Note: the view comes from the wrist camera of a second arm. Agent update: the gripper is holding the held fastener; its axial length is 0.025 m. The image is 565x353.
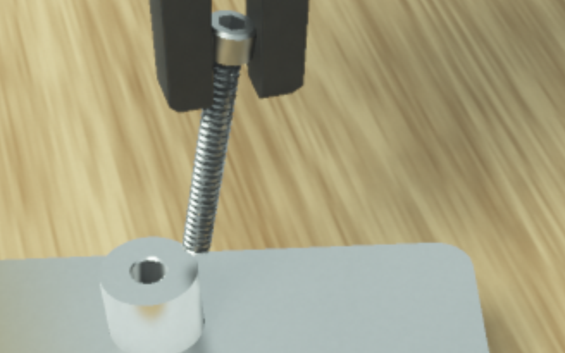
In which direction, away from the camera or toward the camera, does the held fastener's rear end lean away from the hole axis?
away
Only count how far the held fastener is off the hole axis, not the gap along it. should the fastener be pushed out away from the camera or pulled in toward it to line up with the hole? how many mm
pulled in toward the camera, 0.7 mm
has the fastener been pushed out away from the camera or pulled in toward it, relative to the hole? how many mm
pushed out away from the camera, 0.7 mm
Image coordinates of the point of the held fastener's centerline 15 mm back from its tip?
(215, 122)
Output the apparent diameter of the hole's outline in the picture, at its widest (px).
35
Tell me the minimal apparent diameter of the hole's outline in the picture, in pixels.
24
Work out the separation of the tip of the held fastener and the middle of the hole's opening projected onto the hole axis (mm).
1.7
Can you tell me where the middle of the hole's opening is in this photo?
(148, 270)
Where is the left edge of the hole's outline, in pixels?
(131, 272)
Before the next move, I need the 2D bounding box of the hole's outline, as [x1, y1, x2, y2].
[131, 258, 165, 282]
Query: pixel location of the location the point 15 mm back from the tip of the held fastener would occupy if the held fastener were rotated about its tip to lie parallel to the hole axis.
(182, 126)
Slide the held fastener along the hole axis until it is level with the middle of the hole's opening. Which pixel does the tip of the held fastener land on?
(197, 260)
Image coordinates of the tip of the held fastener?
(196, 247)
